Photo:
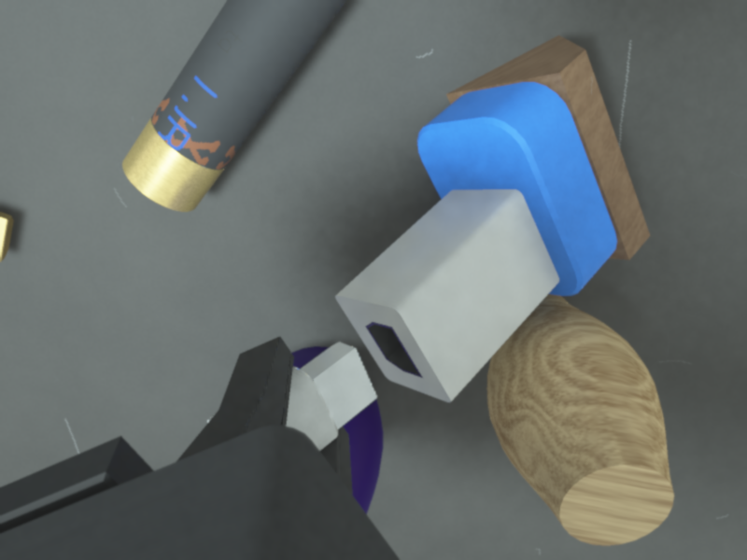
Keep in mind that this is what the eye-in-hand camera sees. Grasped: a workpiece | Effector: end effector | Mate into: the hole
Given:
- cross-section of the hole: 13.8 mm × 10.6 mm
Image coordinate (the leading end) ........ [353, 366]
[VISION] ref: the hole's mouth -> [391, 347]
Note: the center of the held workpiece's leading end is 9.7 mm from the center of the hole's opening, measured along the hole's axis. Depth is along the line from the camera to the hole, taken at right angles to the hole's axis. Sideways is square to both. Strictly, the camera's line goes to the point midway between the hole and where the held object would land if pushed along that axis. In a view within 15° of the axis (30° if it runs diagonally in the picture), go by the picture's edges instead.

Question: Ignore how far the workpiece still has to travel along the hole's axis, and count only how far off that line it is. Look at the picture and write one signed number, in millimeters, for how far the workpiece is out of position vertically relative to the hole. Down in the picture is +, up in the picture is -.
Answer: -2.9 mm
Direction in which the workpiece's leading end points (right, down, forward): [0.73, -0.52, 0.45]
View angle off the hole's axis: 69.3 degrees
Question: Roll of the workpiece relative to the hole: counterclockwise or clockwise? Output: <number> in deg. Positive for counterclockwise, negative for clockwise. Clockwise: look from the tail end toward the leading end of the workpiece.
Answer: -2.3
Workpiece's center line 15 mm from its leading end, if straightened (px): [304, 415]
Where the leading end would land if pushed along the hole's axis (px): [383, 337]
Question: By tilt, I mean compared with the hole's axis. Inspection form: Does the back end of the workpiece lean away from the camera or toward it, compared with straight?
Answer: The back end leans 4.3° toward the camera.
